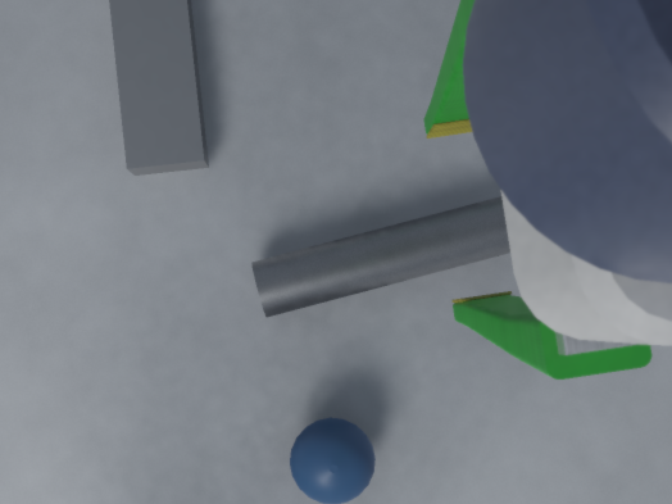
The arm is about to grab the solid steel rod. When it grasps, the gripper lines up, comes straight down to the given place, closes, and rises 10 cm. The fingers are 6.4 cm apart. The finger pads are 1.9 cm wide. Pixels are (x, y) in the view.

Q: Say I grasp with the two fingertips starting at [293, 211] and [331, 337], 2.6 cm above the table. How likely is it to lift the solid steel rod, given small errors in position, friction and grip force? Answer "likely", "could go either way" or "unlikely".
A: unlikely
